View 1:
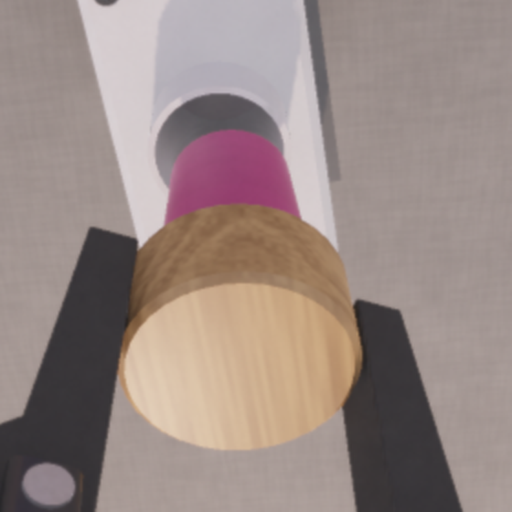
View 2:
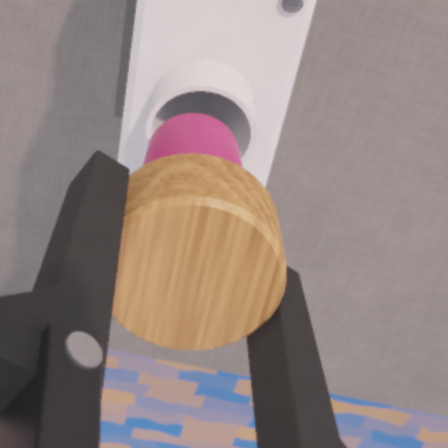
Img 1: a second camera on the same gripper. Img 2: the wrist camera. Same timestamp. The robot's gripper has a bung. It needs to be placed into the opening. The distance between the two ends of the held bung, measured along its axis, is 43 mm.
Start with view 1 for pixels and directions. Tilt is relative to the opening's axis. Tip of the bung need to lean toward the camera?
No

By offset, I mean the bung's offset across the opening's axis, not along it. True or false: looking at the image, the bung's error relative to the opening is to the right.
True

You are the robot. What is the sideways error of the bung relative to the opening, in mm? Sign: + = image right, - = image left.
+1.7 mm

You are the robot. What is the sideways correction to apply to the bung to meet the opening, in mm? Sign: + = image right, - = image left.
-1.7 mm
